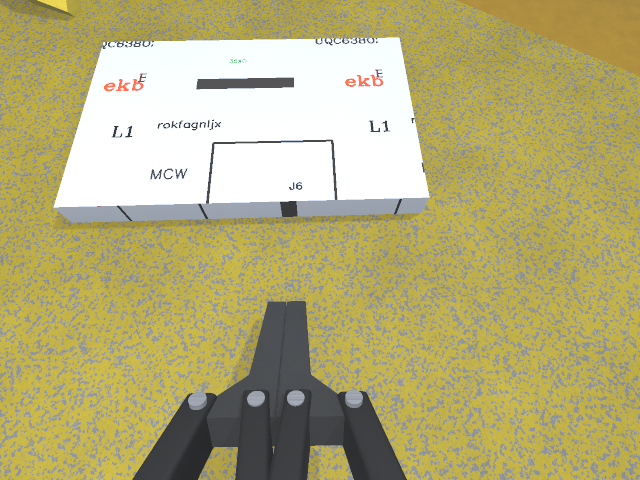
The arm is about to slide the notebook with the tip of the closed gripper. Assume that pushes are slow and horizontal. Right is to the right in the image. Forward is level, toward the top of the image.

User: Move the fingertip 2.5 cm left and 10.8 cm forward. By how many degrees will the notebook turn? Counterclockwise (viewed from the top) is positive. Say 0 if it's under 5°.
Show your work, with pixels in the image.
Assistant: The push goes from [287, 314] to [245, 96].
In the image, it goes mostly up.
The center of mass is at [251, 121].
The push's line passes through the center of mass.
Pushing up, through the center of mass, slides it with almost no turn.
Answer: 0
